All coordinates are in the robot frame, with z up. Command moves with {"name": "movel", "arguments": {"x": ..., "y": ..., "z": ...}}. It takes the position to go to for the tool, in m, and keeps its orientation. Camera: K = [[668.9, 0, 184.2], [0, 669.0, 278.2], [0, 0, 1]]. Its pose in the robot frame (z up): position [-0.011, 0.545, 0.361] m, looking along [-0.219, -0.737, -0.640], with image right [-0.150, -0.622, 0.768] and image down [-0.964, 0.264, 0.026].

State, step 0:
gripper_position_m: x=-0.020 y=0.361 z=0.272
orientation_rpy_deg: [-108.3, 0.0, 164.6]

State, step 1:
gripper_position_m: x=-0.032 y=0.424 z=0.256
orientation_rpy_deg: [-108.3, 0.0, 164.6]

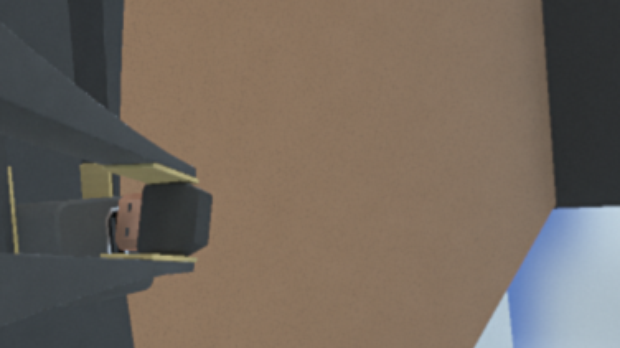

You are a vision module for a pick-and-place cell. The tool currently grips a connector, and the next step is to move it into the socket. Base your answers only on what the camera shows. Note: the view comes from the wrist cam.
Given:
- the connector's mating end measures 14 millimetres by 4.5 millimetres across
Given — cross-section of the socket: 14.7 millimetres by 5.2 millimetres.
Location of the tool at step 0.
x=-0.020 y=0.361 z=0.272
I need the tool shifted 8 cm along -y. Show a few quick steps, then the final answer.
Now at x=-0.032 y=0.424 z=0.256
Move by x=0.000 y=-0.080 z=0.000
x: -0.032 + 0.000 = -0.032
y: 0.424 - 0.080 = 0.344
z: 0.256 + 0.000 = 0.256
So: {"name": "movel", "arguments": {"x": -0.032, "y": 0.344, "z": 0.256}}
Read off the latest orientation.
[-108.3, 0.0, 164.6]
